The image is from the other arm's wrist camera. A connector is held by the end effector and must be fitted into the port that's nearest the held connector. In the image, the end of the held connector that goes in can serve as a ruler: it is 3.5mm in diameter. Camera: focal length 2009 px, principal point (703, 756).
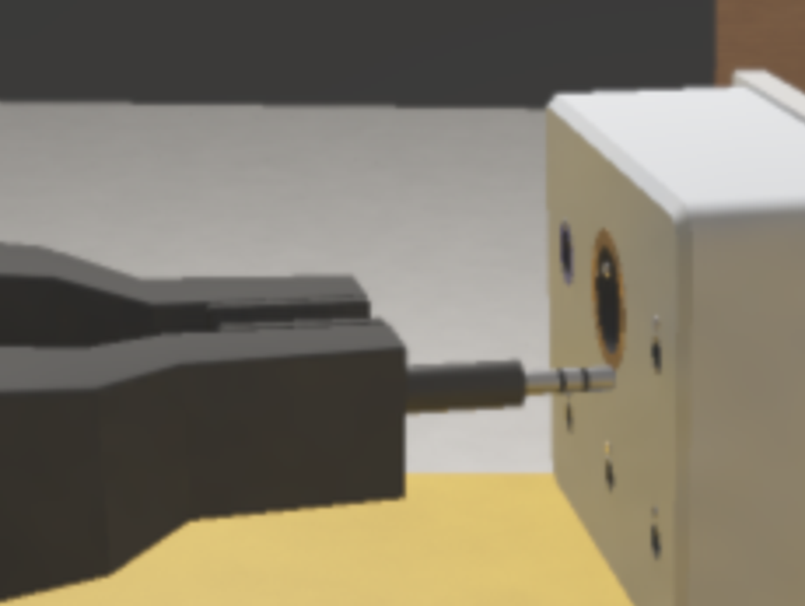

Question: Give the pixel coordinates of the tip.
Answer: (613, 378)
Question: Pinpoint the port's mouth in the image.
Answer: (656, 355)
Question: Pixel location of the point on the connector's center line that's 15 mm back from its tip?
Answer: (512, 384)
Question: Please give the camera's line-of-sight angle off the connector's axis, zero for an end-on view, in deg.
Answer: 71 degrees
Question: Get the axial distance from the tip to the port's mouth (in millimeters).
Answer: 6.1 mm
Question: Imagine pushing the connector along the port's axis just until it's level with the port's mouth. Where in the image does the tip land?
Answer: (654, 375)
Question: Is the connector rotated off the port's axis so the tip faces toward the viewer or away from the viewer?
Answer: Away
